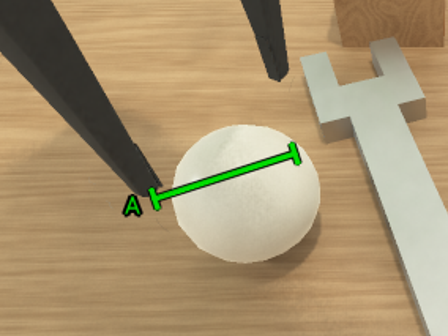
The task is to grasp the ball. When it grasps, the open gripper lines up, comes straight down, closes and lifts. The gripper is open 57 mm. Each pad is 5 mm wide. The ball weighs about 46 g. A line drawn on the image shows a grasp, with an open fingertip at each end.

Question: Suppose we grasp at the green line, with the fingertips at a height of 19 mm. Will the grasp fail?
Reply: Yes
